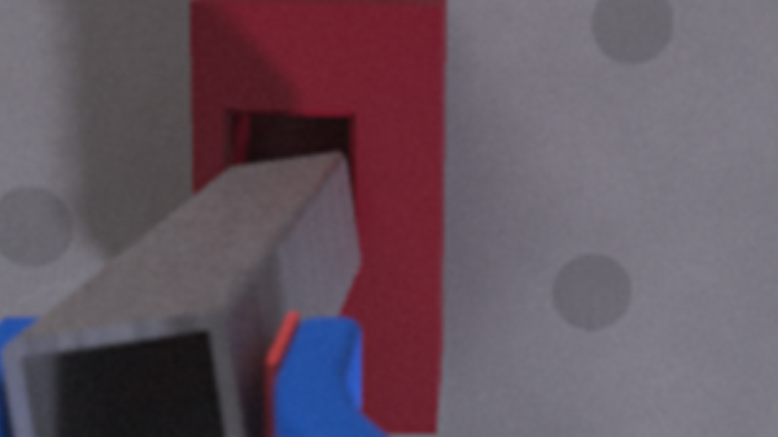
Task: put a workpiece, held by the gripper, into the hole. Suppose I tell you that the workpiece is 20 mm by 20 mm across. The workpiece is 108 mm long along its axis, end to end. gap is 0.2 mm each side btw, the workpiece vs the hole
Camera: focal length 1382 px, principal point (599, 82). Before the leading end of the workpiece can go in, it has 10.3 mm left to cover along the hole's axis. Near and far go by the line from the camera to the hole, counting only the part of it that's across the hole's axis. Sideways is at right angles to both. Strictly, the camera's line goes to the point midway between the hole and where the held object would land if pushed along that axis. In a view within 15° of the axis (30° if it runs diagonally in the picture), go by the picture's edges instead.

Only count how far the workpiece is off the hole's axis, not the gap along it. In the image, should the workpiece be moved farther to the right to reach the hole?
No
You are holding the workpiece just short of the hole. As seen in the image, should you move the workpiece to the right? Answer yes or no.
No
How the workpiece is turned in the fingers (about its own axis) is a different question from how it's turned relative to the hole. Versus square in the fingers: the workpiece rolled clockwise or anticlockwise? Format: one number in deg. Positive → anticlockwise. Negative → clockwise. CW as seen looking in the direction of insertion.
+9
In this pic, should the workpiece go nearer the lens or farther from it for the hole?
Nearer
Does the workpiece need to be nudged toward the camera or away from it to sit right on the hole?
Toward it
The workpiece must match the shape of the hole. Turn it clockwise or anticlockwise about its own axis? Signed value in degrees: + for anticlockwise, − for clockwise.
-9
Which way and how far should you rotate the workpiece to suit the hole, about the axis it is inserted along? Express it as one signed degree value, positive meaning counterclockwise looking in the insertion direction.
-9°
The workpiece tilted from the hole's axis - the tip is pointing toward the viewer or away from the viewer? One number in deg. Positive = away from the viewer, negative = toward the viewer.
+5
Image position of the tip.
(293, 218)
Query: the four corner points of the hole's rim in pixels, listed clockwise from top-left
(230, 115), (349, 117), (349, 230), (231, 229)
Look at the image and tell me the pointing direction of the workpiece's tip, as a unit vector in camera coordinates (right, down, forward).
[-0.08, -0.08, 0.99]
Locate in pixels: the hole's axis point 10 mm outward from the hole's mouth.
(281, 188)
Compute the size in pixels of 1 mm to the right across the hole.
5.8
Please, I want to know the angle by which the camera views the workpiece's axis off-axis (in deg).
13°
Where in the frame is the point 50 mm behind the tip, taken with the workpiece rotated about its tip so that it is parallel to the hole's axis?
(240, 319)
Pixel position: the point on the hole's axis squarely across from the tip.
(281, 188)
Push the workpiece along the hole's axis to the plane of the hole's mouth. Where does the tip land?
(301, 202)
